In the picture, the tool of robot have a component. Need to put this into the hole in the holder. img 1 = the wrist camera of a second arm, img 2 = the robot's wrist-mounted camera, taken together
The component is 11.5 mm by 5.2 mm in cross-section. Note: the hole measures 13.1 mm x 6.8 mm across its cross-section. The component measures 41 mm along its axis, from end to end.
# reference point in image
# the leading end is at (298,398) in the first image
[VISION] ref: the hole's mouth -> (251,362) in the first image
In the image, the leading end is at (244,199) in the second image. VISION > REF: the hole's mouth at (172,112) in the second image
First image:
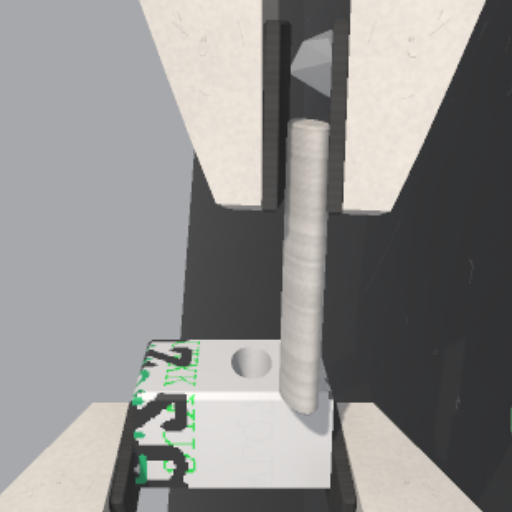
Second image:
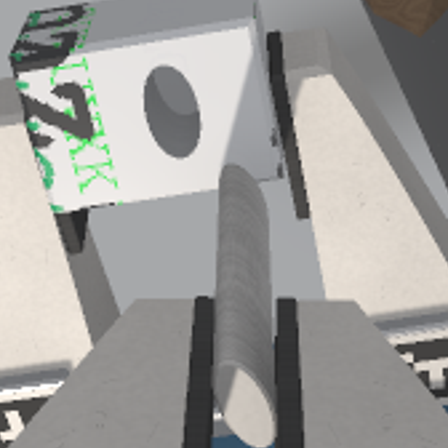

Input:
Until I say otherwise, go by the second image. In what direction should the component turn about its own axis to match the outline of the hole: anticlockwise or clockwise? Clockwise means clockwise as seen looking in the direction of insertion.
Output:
clockwise

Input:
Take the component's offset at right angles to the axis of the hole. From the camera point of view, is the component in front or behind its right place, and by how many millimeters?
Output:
Behind, 11.5 mm

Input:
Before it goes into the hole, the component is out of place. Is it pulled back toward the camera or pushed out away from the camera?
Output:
Pushed out

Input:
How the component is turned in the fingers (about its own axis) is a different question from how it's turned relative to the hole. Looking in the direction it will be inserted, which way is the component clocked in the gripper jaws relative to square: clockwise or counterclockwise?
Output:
Counterclockwise

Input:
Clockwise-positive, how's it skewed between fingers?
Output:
-22°
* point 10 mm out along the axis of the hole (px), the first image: (251,305)
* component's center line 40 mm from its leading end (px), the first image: (308,127)
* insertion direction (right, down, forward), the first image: [0.00, 0.96, 0.27]
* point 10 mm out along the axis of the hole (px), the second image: (166,149)
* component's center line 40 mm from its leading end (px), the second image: (244,402)
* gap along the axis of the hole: 0.2 mm
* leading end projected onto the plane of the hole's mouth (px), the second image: (244,198)
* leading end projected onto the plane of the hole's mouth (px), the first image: (298,399)

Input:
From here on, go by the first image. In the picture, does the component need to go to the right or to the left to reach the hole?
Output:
It needs to go to the left.

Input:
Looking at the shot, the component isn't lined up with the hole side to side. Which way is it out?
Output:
Right
